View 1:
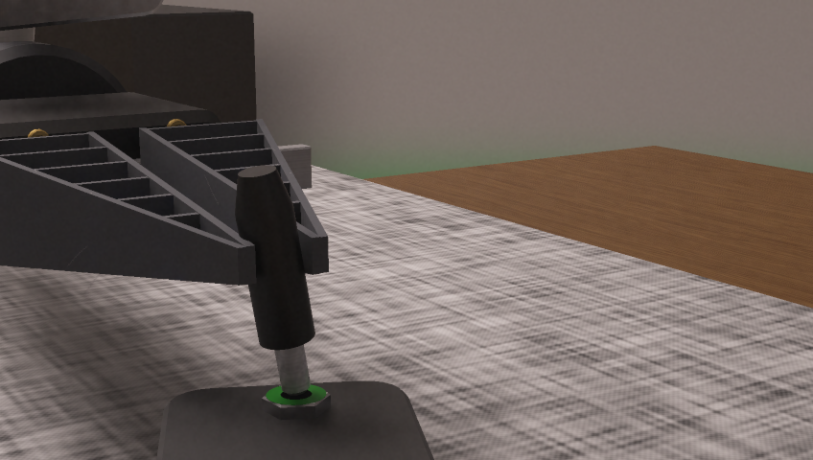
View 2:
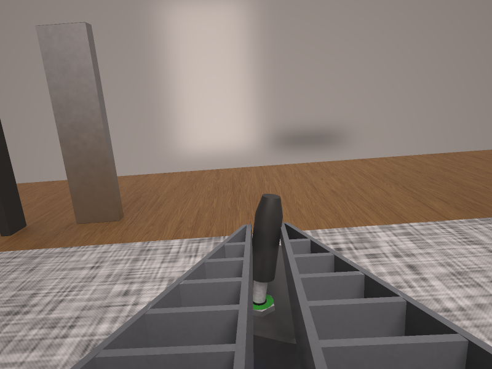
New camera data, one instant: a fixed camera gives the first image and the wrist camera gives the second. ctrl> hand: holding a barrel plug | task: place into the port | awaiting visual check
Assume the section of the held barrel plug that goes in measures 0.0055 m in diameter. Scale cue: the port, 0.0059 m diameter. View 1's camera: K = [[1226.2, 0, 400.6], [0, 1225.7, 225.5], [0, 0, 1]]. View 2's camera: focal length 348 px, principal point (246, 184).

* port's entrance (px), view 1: (296, 394)
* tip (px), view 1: (296, 390)
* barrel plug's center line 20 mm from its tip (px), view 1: (279, 292)
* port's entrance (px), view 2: (259, 301)
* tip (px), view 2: (258, 301)
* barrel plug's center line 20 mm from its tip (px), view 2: (264, 254)
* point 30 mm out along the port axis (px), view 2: (254, 231)
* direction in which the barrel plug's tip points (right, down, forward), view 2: [-0.10, 0.97, 0.22]
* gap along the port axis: 0.5 mm
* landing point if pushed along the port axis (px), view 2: (258, 302)
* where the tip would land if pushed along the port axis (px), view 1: (296, 393)
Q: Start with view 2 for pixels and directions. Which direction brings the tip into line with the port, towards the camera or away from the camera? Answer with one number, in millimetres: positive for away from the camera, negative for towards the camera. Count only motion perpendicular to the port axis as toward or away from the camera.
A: 0.6
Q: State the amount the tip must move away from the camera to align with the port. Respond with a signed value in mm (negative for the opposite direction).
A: 0.6
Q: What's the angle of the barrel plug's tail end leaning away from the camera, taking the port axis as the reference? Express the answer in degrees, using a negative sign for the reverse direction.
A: 2.0
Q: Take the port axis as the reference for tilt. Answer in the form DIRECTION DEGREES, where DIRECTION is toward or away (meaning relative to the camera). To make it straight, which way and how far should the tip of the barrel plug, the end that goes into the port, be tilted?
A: away 2.0
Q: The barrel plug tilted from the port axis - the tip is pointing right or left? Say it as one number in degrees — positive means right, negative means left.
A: -10.1
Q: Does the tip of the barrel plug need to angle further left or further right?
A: Further right
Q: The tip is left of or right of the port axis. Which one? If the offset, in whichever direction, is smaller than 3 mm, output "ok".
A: ok
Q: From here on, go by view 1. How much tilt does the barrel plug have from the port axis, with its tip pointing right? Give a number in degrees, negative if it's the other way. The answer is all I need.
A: 8.0
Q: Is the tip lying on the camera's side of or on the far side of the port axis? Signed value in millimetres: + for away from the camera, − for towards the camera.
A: 0.7
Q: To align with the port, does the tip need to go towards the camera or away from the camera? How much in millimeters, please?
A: 0.7 mm towards
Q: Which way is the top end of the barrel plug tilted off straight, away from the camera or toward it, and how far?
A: Toward the camera, 6.4 degrees
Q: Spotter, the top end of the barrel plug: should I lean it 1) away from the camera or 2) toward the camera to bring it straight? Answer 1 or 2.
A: 1
